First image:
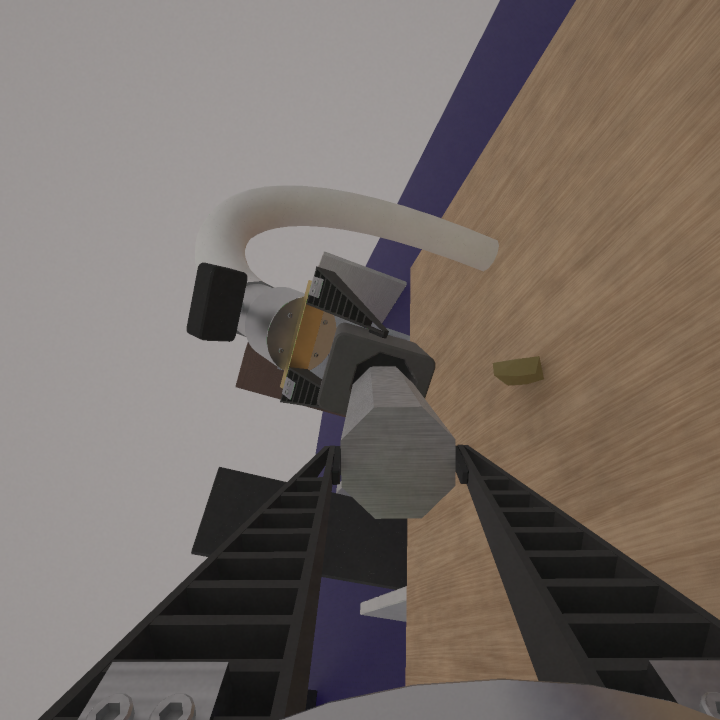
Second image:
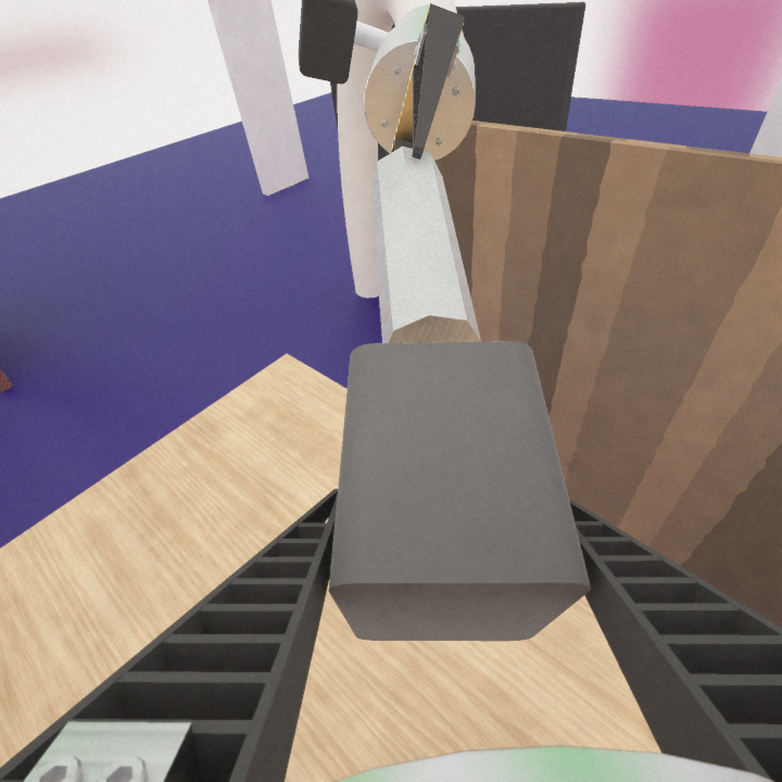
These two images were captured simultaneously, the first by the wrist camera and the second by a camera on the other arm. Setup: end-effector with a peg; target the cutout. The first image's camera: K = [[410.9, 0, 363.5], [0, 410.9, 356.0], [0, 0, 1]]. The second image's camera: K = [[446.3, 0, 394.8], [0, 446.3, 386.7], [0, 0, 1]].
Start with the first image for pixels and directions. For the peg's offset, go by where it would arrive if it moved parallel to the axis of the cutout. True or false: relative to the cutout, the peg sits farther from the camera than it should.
False

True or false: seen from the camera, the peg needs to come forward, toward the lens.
False

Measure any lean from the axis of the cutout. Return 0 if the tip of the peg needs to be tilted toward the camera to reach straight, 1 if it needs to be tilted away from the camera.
0

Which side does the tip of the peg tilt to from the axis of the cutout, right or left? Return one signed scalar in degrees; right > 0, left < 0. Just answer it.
1

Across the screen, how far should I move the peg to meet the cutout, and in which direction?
2.6 mm to the right
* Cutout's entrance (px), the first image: (383, 385)
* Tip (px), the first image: (383, 396)
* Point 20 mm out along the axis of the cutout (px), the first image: (386, 393)
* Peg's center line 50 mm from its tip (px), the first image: (387, 415)
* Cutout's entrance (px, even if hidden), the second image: (435, 415)
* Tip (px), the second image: (432, 348)
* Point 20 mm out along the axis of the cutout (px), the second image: (433, 374)
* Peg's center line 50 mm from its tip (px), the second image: (419, 266)
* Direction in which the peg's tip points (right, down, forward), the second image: [0.07, 0.83, -0.56]
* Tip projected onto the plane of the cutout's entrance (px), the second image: (435, 411)
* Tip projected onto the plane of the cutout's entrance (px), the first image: (379, 384)
